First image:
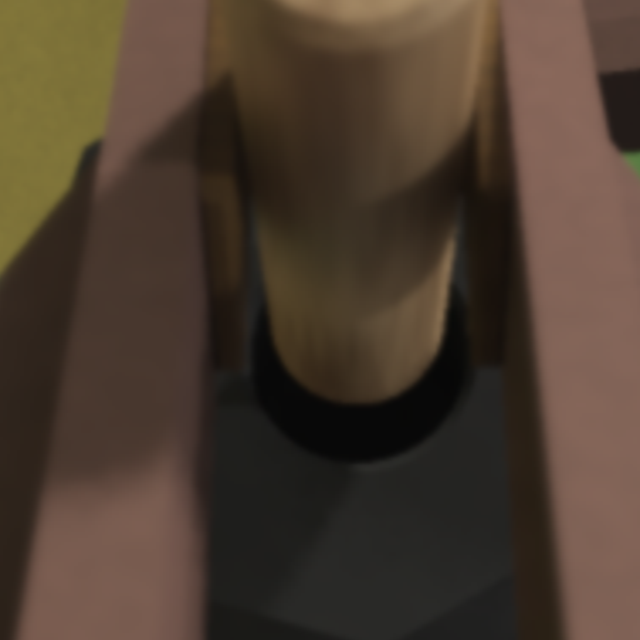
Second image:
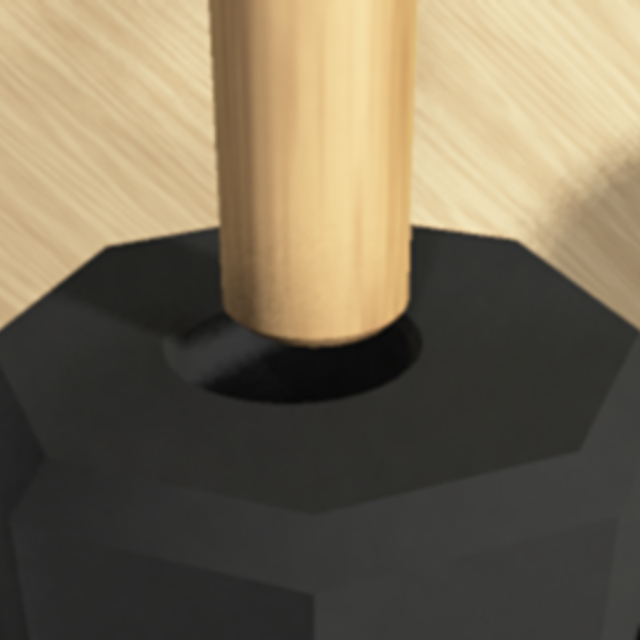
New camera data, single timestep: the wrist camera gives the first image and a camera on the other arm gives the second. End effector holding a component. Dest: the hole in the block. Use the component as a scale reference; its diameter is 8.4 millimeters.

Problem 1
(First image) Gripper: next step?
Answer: Move the component 1.1 mm down in the image. Then guide it straight in.
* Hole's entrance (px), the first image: [357, 351]
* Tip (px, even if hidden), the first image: [357, 322]
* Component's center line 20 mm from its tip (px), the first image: [355, 197]
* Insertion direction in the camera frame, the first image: [0.01, 0.39, 0.92]
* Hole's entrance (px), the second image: [292, 341]
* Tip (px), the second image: [315, 310]
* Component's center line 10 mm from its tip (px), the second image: [313, 87]
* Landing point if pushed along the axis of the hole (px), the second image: [315, 341]
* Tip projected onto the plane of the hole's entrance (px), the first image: [357, 330]
